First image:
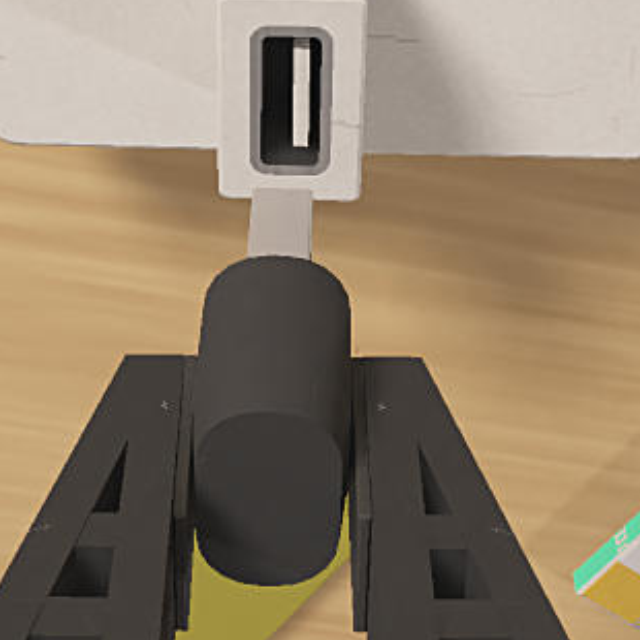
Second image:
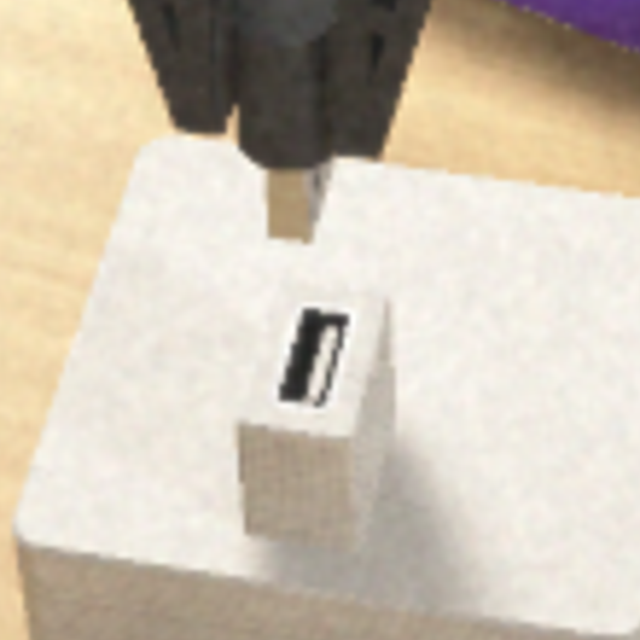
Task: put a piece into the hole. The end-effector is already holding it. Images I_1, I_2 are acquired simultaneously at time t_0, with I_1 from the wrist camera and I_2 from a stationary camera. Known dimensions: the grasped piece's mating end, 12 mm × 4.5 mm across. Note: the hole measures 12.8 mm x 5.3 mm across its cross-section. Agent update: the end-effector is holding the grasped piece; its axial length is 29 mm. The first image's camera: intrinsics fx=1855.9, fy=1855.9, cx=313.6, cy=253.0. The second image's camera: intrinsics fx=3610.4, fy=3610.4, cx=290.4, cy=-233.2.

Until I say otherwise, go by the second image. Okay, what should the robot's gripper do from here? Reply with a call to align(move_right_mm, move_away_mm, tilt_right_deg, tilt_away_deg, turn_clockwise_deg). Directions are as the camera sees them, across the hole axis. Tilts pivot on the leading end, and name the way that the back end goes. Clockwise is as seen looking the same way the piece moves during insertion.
align(0.1, 0.0, 0, 0, 0)
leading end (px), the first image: (282, 254)
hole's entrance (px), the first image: (290, 102)
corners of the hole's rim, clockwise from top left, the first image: (261, 35), (322, 37), (319, 166), (260, 164)
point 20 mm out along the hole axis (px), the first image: (284, 221)
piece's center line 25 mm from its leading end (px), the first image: (270, 461)
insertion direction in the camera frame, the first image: [0.01, -0.54, 0.84]
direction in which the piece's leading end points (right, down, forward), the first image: [0.02, -0.54, 0.84]
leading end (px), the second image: (303, 198)
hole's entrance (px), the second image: (313, 357)
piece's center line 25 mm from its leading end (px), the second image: (290, 23)
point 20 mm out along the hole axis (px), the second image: (305, 230)
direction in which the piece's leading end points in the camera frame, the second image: [0.05, 0.75, 0.66]
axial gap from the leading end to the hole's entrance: 24.8 mm
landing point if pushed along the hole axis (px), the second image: (313, 356)
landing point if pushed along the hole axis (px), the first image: (289, 102)
